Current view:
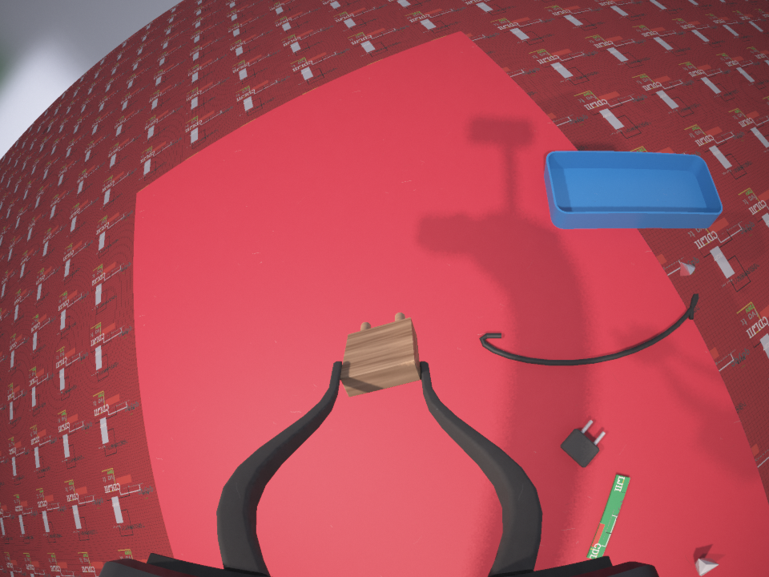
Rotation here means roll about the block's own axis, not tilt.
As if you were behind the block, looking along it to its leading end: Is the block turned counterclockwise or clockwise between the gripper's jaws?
Counterclockwise
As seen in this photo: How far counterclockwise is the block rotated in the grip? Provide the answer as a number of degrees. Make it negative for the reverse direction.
18
